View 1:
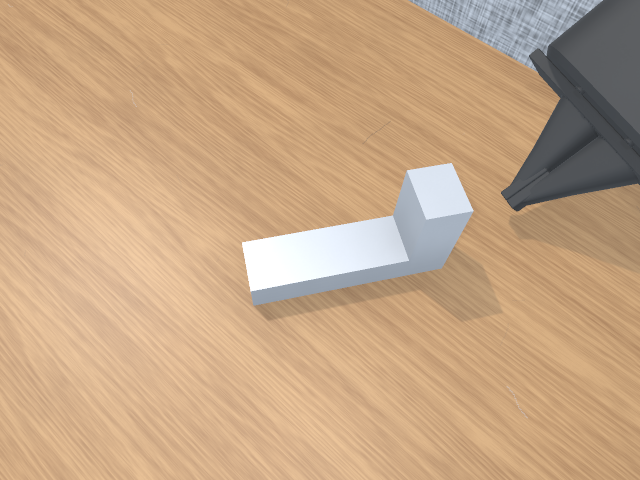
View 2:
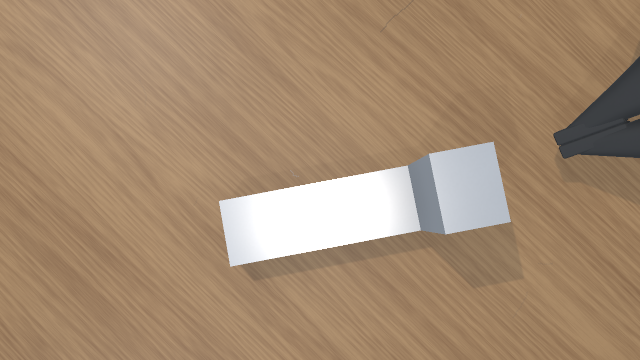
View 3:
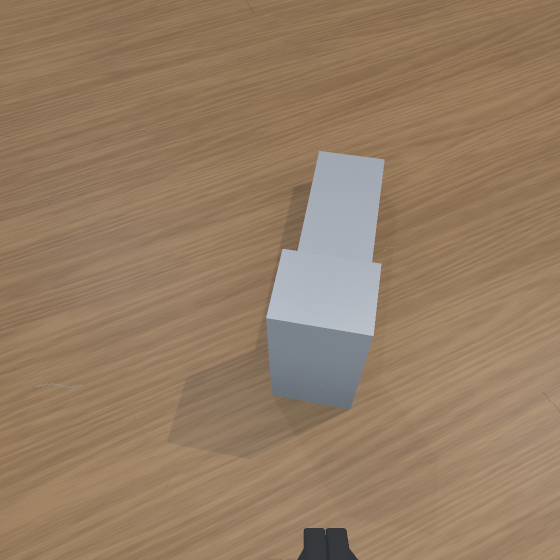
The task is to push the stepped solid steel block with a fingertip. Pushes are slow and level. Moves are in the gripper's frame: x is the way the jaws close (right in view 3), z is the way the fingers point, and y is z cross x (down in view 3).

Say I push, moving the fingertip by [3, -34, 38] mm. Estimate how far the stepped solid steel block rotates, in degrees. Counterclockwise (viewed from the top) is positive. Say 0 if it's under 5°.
0
